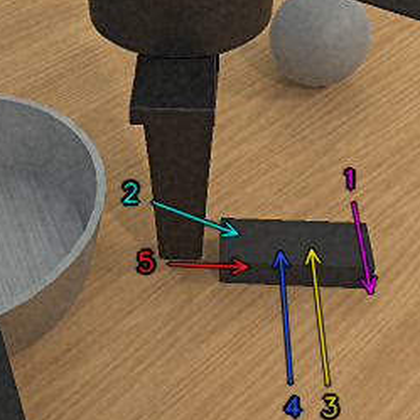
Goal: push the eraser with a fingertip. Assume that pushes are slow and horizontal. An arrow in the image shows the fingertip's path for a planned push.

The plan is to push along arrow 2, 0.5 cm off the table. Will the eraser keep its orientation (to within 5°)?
Yes.

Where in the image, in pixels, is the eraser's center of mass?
(293, 252)

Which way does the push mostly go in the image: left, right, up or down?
right

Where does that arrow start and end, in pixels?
From (153, 202) to (236, 233)
